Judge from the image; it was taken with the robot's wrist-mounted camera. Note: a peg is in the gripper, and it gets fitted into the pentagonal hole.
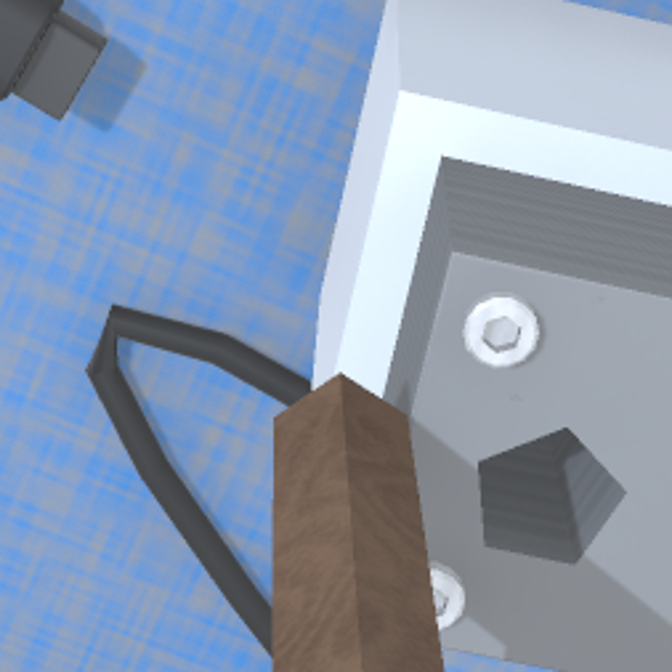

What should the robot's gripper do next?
Tilt the peg's back end 3 degrees left and 3 degrees towards the camera, pivoting on its tip. Turn it 13 degrees clockwise, as seen from its back end. Move the peg 18 mm right and 8 mm away from the camera. Then push it straight in.
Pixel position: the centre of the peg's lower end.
[340, 436]
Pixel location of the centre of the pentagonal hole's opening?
[546, 499]
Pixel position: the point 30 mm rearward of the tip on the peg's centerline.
[353, 619]
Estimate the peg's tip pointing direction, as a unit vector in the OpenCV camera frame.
[-0.05, -0.43, 0.90]
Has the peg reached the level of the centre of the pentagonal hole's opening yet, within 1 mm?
yes
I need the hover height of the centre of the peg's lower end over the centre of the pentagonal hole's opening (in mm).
1 mm
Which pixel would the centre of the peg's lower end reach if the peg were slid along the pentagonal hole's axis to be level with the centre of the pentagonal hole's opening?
[340, 433]
